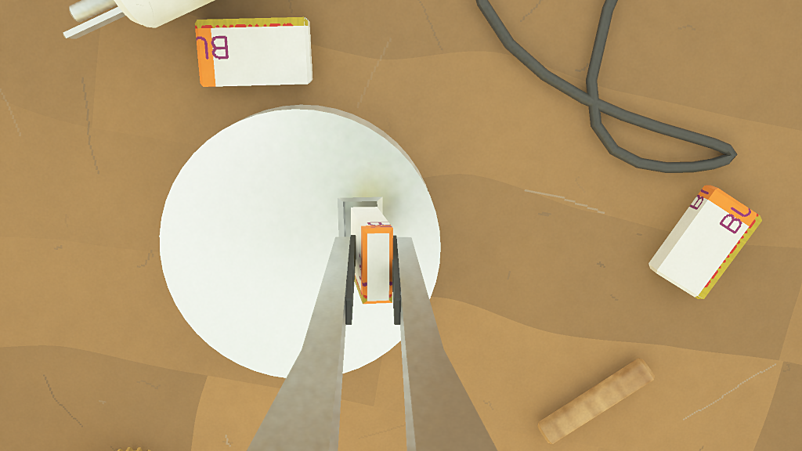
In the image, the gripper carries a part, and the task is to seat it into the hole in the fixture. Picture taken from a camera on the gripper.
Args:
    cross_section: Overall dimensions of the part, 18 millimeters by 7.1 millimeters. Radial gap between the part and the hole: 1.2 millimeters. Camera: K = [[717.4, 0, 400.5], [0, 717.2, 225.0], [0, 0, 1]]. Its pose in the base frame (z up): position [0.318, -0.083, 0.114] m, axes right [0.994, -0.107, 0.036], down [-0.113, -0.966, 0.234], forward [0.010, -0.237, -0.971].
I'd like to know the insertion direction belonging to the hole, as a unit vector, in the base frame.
[0.00, 0.00, -1.00]
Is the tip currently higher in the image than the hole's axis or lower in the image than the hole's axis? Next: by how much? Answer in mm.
Higher, 1.1 mm
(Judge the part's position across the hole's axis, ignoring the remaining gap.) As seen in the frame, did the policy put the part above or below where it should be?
Above
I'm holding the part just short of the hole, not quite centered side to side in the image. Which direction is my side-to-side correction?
Leftward.
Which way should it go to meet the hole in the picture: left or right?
Left
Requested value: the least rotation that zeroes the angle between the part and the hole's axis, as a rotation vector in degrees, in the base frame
[1, -7, 0]
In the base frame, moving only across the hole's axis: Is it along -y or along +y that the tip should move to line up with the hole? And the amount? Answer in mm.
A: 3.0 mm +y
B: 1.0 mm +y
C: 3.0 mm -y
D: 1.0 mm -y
D
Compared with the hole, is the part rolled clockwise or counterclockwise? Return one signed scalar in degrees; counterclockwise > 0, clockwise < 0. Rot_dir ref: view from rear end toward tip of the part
-2
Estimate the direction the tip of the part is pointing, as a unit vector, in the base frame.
[-0.13, -0.02, -0.99]
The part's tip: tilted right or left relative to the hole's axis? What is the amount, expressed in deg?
Left, 7°
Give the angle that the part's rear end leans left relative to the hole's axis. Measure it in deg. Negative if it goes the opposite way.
-7
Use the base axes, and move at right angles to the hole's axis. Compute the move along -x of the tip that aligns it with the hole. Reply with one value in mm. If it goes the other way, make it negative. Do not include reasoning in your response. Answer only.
0.9
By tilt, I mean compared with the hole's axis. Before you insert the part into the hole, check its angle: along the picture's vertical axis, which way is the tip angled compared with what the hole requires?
Down
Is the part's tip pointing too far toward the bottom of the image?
Yes
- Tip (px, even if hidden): [363, 239]
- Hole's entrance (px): [361, 238]
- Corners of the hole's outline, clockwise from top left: [342, 202], [377, 202], [378, 272], [345, 273]
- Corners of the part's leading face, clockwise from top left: [354, 210], [373, 209], [372, 267], [354, 267]
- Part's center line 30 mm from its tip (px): [377, 266]
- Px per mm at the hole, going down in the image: 3.5
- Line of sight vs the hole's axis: 15°
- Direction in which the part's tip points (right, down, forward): [-0.16, -0.19, 0.97]
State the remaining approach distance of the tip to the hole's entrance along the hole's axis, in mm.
Hard to tell when looking along the axis: roughly 0 to 17 mm. A look from the side would help.
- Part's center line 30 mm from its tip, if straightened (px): [361, 271]
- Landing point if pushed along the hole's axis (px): [363, 234]
